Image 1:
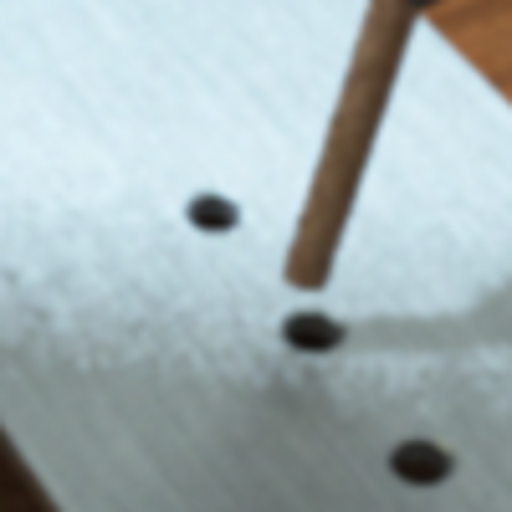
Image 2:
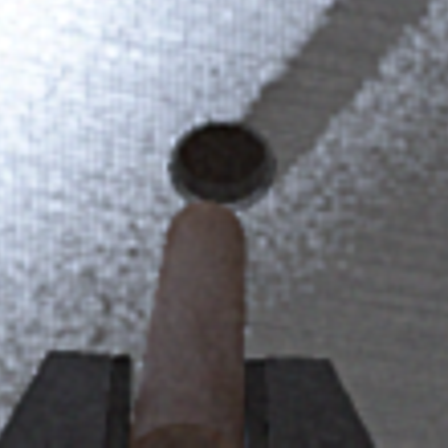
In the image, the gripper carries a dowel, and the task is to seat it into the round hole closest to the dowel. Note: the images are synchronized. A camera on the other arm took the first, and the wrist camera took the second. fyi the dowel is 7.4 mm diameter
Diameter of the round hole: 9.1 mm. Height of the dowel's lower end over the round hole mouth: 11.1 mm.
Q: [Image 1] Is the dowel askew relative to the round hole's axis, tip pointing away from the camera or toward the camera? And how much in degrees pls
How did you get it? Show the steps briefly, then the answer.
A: Tip at (303, 279)
30 mm back along its center line: (360, 108)
If it were straight, that would be at (324, 128)
The difference has a component of 30.0 px away from the camera
At about 4.78 px/mm, that's 30.0 / 4.78 = 6.3 mm
Its back end leans asin(6.3 / 30) = 12° that way, so its tip points toward the camera
So: 12° toward

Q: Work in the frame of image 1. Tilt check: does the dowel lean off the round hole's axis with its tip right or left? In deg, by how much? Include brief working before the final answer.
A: Tip at (303, 279)
30 mm back along its center line: (360, 108)
If it were straight, that would be at (324, 128)
The difference has a component of 33.3 px right
At about 7.15 px/mm, that's 33.3 / 7.15 = 4.7 mm
Its back end leans asin(4.7 / 30) = 9° that way, so its tip points left
So: 9° left

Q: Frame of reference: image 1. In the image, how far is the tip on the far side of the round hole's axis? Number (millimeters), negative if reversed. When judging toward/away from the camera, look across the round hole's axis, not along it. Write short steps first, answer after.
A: Image 1: tip at (303, 279), round hole at (313, 329)
Image 2: tip at (205, 237), round hole at (222, 167)
Let g be the gap along the axis, d the offset away from image 1's camera, and s the offset to the right in image 1
s ≈ -2.5 mm
In image 1 it looks 7.2 mm out along the axis: 0.69 g + 0.73 d = 7.2
In image 2 it looks 6.7 mm out along the axis: 0.44 g - 0.69 d - 0.57 s = 6.7
Solving: g = 11.1 mm, d = -0.6 mm
So: -0.6
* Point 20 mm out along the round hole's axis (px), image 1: (326, 236)
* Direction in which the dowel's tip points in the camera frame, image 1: [-0.20, 0.73, 0.65]
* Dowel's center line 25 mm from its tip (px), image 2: (199, 305)
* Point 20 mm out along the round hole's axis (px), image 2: (222, 264)
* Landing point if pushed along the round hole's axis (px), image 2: (206, 185)
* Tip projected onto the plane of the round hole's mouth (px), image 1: (296, 329)
